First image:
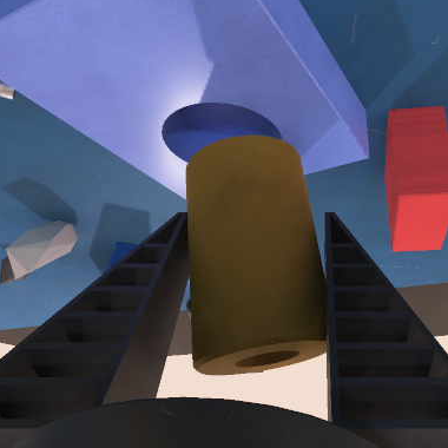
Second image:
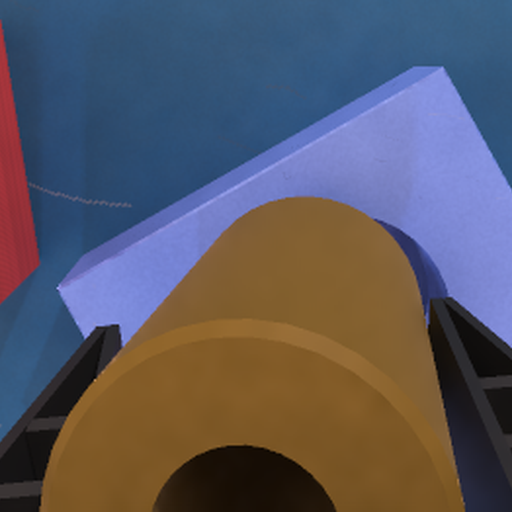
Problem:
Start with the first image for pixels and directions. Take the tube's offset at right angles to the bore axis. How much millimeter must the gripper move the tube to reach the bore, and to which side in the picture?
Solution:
8 mm to the left
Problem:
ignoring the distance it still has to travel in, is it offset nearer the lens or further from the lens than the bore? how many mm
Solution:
further from the lens, 4 mm
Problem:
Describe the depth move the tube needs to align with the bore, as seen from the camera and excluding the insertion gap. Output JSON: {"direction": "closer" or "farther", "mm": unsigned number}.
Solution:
{"direction": "closer", "mm": 4}
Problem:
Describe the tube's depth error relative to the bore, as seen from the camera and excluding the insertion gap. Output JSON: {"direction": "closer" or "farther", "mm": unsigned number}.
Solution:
{"direction": "farther", "mm": 4}
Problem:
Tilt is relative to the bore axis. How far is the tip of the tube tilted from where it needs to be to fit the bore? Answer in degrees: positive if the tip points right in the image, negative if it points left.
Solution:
-10°
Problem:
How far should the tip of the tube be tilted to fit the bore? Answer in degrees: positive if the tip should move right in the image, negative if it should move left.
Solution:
+10°
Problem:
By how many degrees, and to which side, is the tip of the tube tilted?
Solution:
10° to the left
